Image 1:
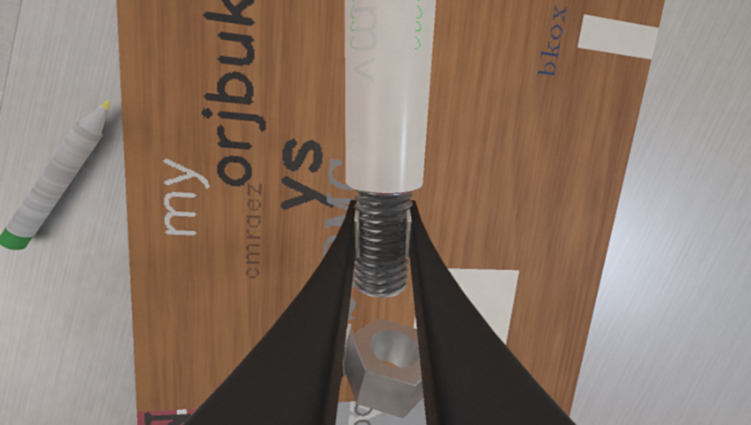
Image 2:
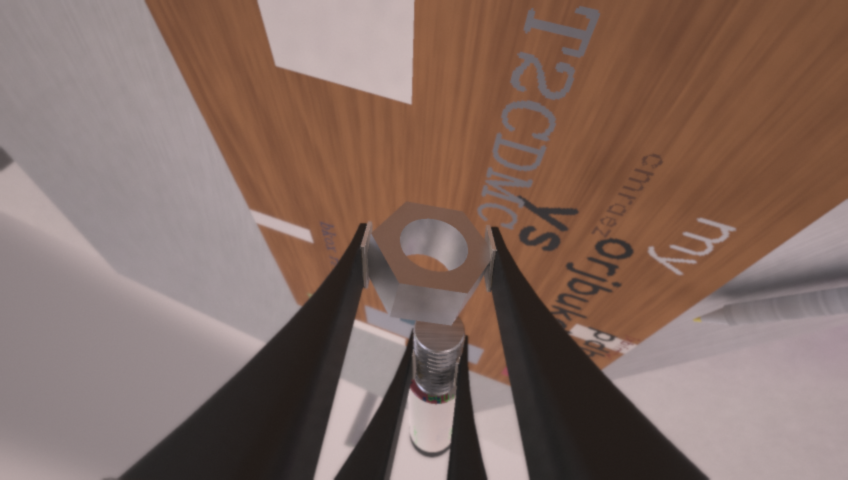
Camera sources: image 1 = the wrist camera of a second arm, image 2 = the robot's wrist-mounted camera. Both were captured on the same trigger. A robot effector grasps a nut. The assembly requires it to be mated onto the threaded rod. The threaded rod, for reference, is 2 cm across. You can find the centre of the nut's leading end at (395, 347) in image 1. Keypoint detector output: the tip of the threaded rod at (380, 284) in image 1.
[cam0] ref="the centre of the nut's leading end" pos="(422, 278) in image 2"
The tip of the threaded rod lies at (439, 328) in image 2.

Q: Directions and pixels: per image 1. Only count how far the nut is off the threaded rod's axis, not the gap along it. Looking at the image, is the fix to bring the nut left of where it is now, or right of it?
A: The fix is to bring it left.
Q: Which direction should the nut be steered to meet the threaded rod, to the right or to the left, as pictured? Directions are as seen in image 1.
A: It should be steered to the left.
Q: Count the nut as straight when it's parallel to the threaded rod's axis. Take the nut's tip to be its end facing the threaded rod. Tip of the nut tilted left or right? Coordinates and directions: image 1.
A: Right
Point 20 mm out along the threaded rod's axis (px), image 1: (379, 328)
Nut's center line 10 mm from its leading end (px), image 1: (389, 366)
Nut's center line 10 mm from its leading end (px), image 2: (429, 258)
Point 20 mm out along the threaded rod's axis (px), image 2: (441, 297)
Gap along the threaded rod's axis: 29 mm
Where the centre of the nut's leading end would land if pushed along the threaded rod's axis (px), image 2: (421, 326)
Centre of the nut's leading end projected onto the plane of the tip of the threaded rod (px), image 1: (398, 284)
